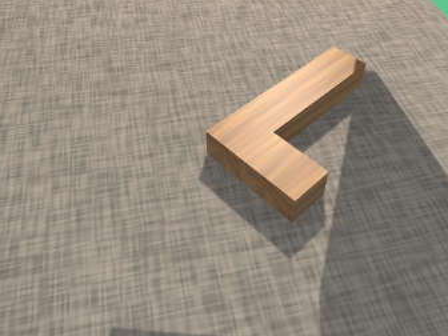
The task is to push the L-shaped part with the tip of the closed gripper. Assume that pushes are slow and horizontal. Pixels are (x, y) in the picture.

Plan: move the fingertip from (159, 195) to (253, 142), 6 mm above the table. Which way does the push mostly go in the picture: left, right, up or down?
right

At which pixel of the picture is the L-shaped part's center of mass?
(288, 122)

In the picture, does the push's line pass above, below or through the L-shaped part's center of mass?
Through it

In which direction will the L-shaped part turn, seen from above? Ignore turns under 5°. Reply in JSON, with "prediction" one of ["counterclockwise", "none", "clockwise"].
{"prediction": "none"}
